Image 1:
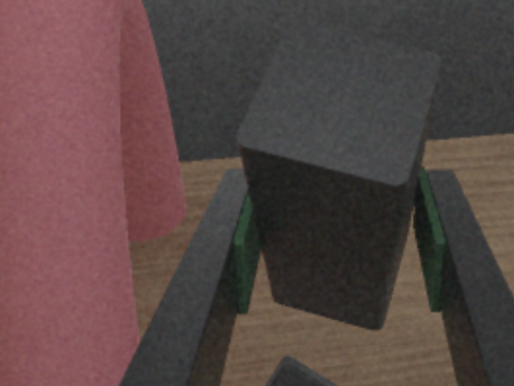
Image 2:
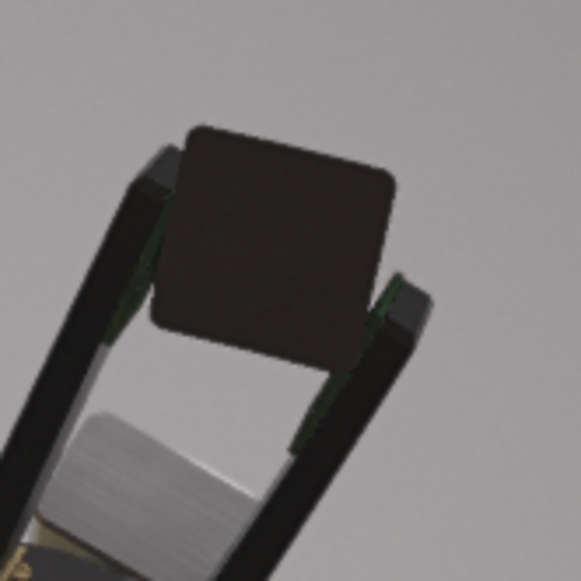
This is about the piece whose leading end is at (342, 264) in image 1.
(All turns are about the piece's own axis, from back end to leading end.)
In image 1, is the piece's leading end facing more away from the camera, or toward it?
Away

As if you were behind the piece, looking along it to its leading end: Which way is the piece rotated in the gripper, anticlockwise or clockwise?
Clockwise
